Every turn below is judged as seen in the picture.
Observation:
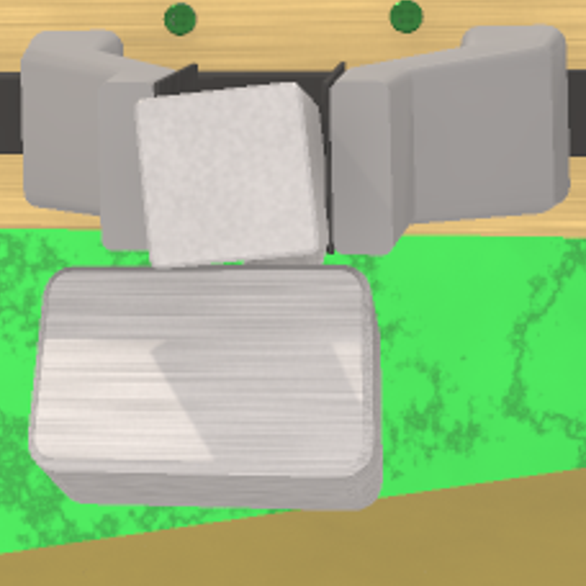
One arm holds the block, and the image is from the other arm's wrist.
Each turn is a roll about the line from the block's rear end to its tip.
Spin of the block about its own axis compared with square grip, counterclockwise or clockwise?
Counterclockwise
